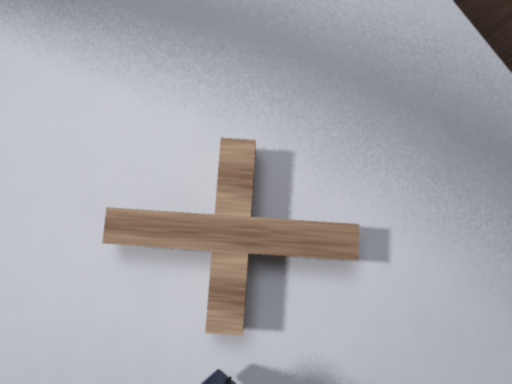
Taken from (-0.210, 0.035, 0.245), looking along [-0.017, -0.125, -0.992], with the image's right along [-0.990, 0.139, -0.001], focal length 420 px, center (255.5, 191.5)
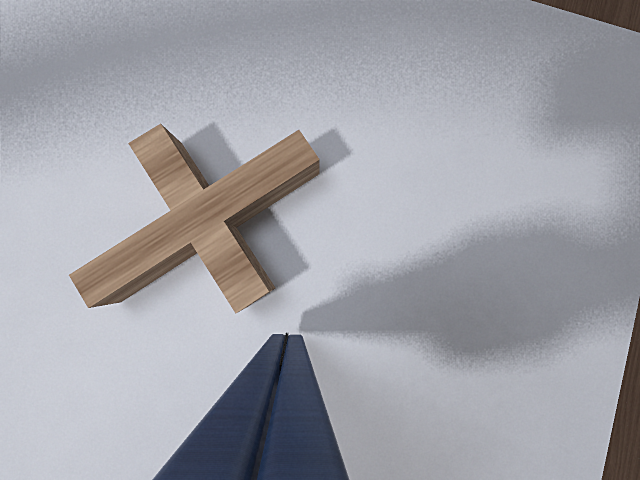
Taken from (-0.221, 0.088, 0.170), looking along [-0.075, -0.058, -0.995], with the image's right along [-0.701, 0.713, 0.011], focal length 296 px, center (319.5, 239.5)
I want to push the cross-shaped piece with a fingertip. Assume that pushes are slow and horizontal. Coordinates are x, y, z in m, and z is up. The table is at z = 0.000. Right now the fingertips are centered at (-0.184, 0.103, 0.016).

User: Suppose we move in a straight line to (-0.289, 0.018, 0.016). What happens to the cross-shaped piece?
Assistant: It slides, and turns counterclockwise by about 20° (seen from above).
